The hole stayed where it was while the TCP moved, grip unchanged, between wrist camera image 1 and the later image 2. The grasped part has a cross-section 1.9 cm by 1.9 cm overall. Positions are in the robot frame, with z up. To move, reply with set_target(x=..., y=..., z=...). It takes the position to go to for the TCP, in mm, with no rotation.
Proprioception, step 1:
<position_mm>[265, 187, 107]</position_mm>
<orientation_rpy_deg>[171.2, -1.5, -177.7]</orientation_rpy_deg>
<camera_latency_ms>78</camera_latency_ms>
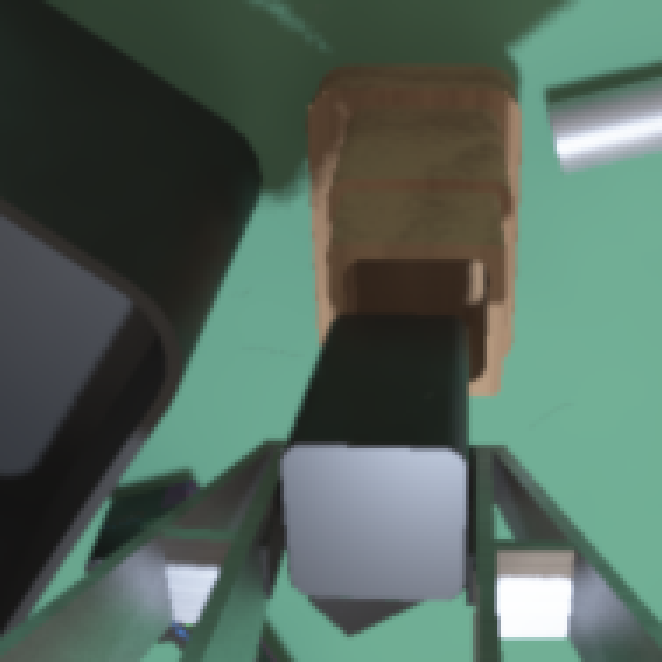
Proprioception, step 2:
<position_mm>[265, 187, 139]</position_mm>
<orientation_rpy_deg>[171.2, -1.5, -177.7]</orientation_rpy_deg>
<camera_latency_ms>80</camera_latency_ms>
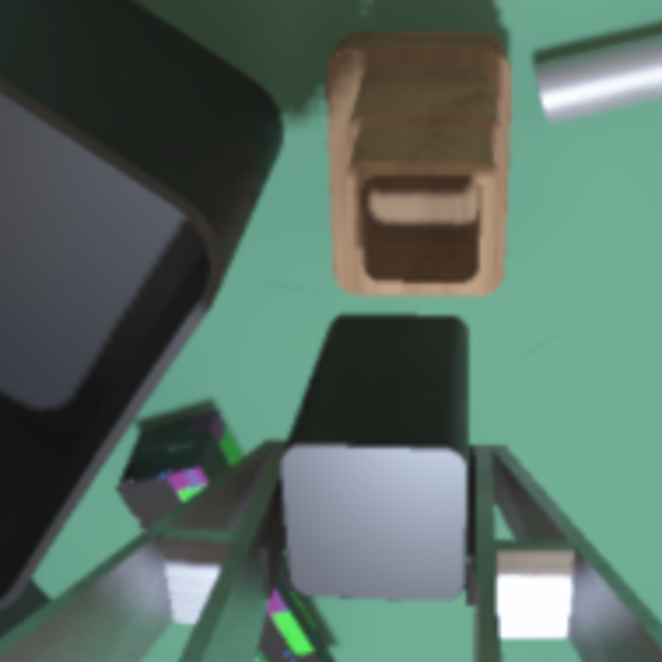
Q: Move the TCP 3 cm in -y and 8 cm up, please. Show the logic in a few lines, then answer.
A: Now at [265, 187, 139]
Move by [0, -30, 80]
x: 265 + 0 = 265
y: 187 - 30 = 157
z: 139 + 80 = 219
=> set_target(x=265, y=157, z=219)
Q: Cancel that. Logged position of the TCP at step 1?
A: [265, 187, 107]
